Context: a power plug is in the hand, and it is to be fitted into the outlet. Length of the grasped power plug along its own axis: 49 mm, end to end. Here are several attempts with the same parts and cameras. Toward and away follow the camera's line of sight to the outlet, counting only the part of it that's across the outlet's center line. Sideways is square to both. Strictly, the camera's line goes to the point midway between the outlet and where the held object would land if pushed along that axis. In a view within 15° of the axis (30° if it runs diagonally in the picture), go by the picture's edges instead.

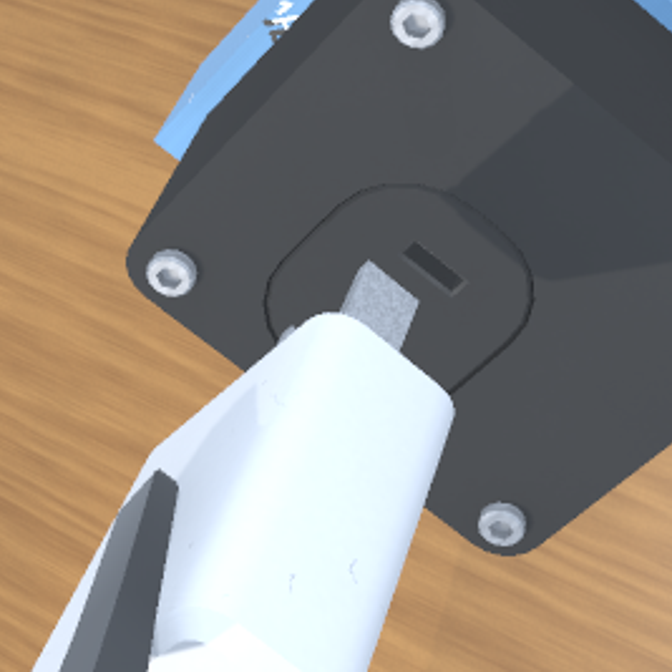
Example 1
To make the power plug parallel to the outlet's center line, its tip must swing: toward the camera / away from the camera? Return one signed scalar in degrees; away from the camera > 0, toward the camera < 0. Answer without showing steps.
5
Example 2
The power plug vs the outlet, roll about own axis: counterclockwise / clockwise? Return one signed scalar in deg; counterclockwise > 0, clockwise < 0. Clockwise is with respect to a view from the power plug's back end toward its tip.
-1
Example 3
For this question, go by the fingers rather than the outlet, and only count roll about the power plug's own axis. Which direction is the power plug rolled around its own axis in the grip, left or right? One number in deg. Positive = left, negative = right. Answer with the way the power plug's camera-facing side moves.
0
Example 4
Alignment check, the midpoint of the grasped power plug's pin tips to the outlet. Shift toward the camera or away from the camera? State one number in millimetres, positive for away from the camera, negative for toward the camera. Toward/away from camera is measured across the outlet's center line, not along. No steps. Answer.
11.7
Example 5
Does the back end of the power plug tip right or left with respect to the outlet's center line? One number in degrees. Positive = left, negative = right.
4
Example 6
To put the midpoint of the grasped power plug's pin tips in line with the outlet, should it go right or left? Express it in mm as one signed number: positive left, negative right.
-4.1
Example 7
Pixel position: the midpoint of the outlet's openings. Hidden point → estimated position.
(396, 301)

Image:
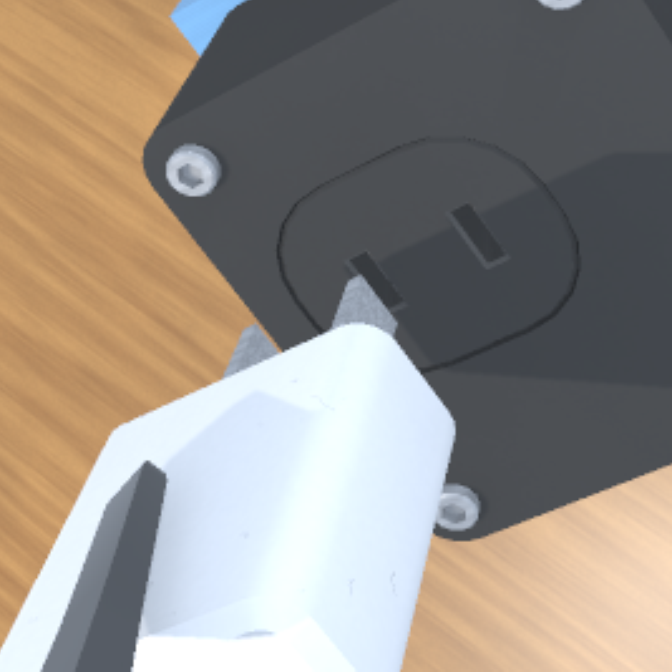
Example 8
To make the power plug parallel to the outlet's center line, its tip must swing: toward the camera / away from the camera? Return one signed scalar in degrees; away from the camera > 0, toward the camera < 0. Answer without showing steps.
0
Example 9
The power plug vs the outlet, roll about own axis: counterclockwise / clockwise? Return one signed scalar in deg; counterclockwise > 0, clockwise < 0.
0
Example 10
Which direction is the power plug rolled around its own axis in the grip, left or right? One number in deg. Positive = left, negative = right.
-16
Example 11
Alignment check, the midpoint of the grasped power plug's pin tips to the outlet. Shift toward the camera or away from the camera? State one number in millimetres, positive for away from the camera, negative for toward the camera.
-3.5
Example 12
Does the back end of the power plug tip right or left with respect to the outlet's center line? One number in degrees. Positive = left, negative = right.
0
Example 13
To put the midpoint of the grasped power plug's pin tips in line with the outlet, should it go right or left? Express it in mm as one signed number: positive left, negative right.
-7.9
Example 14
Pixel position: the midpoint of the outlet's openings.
(426, 259)

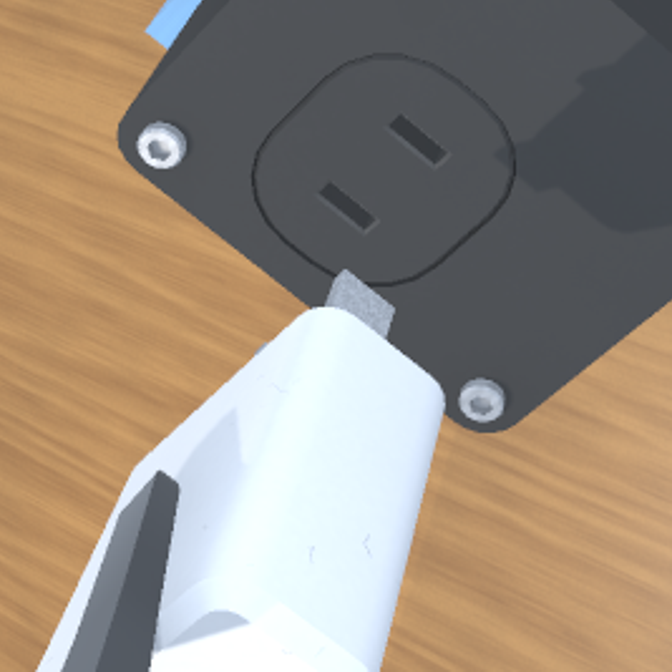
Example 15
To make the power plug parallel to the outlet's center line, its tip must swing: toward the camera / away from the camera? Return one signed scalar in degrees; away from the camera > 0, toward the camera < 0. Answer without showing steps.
0
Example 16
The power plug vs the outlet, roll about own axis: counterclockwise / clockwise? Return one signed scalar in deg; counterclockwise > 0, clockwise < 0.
0
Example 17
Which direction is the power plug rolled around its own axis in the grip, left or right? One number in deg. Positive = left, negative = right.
0
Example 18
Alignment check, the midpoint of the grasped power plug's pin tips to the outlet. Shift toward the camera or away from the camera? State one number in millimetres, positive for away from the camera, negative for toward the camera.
0.0
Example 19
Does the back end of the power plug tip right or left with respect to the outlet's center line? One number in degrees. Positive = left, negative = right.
0
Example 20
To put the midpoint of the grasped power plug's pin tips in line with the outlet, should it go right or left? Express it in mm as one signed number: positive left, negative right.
0.0
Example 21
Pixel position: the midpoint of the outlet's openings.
(381, 175)

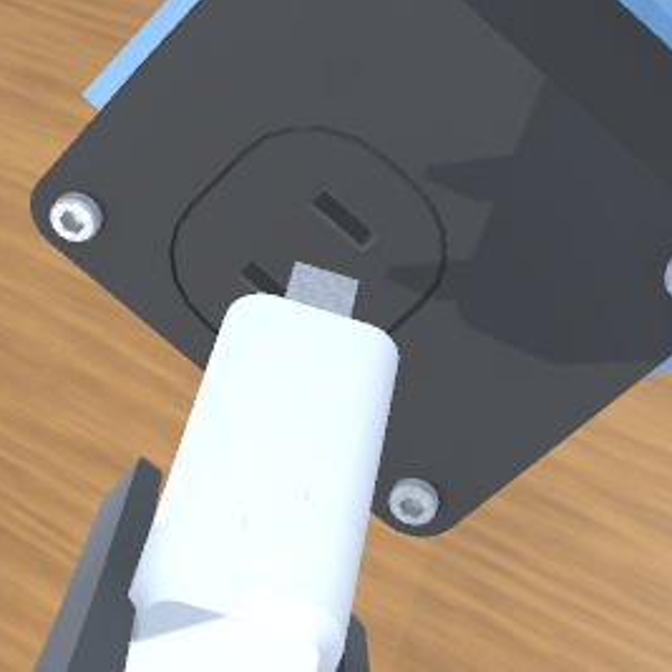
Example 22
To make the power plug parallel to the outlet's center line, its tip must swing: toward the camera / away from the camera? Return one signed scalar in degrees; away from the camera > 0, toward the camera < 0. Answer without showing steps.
0
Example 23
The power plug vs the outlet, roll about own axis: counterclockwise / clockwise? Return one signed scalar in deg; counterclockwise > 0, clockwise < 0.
23
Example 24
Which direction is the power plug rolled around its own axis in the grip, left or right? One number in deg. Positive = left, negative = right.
23
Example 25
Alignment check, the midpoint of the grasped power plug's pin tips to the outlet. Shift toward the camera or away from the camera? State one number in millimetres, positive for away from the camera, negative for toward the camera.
2.6
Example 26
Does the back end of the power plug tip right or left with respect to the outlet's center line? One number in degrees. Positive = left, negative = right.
-7
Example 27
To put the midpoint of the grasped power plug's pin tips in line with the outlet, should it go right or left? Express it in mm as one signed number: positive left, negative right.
3.5
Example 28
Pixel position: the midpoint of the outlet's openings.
(305, 255)

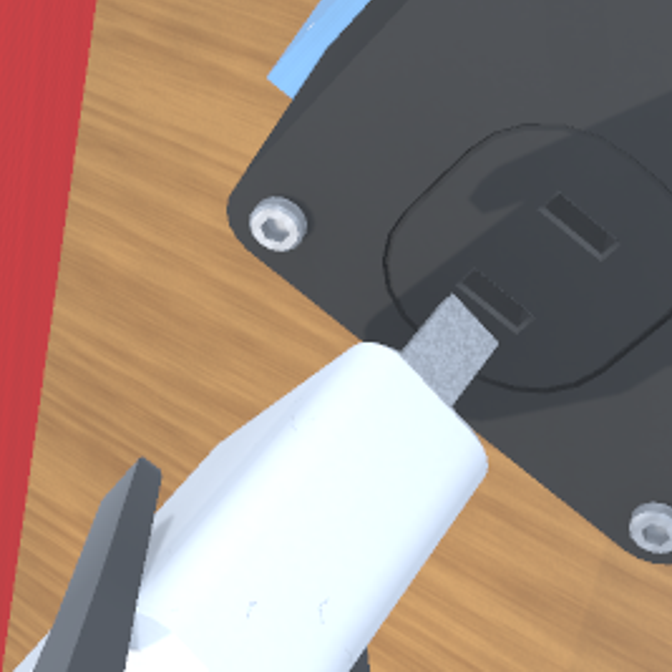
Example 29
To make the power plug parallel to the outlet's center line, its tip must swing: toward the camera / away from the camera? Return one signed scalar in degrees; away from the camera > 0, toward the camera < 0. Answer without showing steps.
7
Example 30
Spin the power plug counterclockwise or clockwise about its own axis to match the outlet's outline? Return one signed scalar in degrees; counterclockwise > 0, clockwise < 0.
2
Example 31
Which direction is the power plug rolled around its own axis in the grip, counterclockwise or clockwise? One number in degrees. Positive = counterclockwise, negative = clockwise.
2
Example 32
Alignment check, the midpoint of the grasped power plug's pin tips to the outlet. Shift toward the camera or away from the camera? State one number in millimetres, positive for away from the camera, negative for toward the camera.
-10.3
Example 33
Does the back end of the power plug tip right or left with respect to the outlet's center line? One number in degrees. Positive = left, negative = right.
13
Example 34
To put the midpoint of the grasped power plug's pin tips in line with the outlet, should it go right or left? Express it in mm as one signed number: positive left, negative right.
-6.3
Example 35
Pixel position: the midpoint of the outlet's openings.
(536, 264)

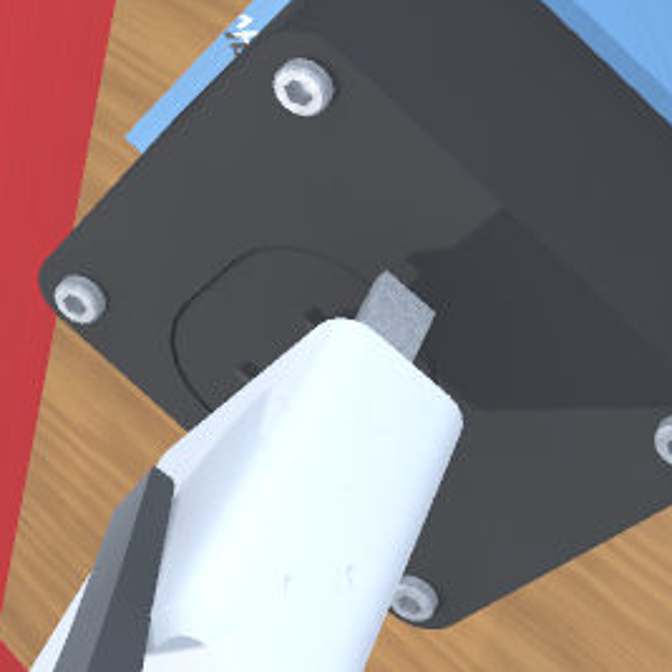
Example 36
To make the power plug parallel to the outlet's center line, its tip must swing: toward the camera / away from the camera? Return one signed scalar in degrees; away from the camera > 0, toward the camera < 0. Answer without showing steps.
-3
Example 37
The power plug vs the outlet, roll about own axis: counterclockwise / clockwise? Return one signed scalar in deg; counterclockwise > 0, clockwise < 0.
0
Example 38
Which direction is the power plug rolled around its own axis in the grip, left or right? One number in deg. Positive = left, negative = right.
0
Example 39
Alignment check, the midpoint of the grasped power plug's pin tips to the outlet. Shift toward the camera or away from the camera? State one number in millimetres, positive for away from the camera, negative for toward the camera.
13.2
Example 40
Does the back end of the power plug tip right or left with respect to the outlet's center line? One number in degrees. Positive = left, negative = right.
-3
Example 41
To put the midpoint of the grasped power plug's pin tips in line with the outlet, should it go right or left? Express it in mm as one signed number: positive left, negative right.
3.7
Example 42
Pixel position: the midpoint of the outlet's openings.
(299, 363)

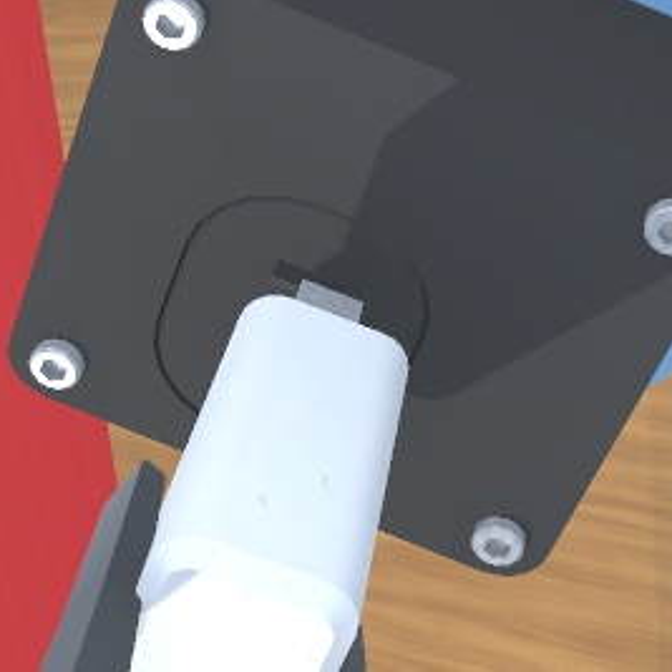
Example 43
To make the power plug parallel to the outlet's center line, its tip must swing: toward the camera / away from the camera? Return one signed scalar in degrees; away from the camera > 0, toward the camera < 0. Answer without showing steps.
-6
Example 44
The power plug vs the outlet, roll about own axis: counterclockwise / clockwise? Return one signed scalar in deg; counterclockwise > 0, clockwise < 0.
0
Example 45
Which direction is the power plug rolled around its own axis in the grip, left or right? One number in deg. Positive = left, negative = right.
20
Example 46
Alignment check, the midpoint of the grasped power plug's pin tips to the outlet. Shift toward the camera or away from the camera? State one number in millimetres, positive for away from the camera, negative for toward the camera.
-0.1
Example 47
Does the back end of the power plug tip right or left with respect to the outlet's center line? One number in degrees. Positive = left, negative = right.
-2
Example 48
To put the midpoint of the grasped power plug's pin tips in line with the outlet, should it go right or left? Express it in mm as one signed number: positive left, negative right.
2.4
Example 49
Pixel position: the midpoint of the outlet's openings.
(288, 330)

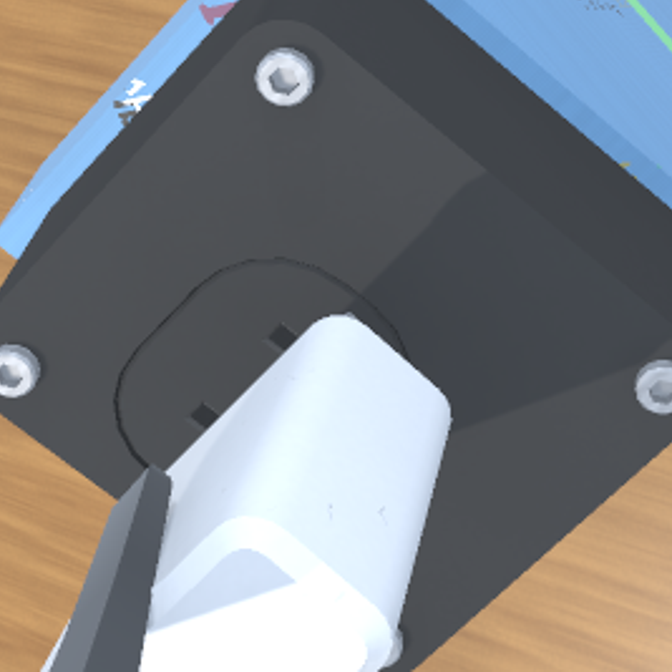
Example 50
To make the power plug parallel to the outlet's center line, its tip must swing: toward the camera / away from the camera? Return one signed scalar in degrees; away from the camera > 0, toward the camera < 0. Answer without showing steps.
-3
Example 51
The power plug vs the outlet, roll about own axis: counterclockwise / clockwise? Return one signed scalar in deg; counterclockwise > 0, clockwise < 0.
0
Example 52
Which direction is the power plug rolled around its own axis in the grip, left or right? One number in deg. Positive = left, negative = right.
0
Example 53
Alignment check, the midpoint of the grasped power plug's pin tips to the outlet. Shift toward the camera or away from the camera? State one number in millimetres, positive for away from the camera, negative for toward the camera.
5.7
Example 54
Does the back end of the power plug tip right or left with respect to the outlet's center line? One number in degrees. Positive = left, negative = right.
5
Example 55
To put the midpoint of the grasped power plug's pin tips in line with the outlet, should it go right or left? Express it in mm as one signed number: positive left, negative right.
5.9
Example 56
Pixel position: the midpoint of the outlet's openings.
(261, 393)
